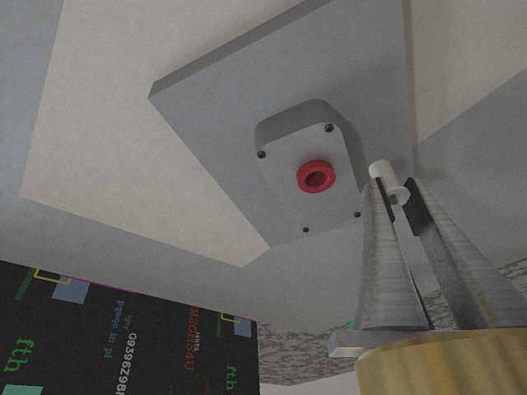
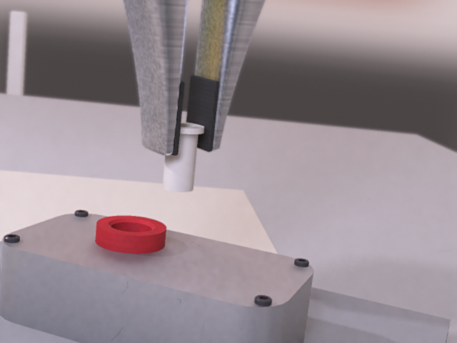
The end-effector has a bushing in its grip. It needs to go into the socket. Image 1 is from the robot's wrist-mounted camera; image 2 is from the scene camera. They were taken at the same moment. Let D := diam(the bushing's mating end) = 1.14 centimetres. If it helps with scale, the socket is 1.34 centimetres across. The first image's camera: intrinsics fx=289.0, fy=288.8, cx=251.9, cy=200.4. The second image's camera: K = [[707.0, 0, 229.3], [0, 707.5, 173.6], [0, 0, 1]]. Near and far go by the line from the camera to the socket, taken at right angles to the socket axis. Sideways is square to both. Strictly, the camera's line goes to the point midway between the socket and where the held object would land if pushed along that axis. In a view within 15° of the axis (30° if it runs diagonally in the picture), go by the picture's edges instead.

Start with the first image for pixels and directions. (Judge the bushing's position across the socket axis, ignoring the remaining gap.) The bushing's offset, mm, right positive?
34.7 mm
